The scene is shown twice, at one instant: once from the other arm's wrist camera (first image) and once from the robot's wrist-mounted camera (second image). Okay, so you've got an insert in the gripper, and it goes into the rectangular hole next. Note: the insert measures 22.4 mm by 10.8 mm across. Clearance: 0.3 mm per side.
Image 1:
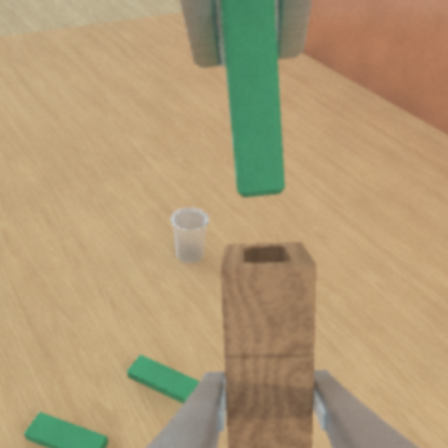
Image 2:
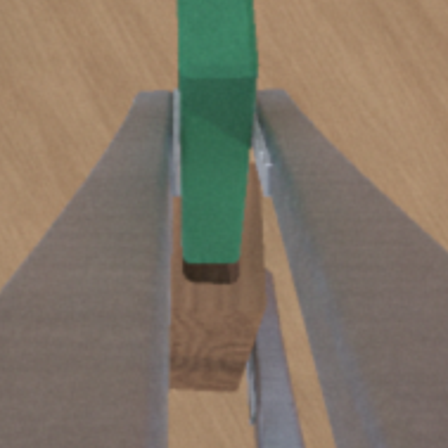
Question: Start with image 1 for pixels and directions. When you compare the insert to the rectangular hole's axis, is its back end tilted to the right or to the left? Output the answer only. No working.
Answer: left
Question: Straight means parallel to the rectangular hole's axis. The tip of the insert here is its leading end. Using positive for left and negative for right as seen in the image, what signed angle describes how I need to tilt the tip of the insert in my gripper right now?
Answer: 3.4°
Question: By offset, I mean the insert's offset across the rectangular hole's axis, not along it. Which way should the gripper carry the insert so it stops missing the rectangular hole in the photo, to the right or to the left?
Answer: It should carry it to the right.
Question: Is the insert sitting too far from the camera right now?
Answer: No
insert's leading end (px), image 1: (259, 193)
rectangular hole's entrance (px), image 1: (265, 253)
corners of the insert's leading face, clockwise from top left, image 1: (241, 192), (273, 189), (280, 194), (243, 197)
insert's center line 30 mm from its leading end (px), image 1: (249, 55)
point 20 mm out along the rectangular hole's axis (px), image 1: (264, 172)
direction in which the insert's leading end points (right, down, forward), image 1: [0.10, 0.94, 0.31]
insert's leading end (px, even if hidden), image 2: (209, 211)
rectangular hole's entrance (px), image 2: (210, 230)
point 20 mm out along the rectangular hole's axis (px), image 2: (218, 184)
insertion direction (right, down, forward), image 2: [0.00, 0.63, 0.77]
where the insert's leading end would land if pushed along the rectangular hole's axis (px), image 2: (203, 244)
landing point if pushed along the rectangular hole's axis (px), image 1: (260, 256)
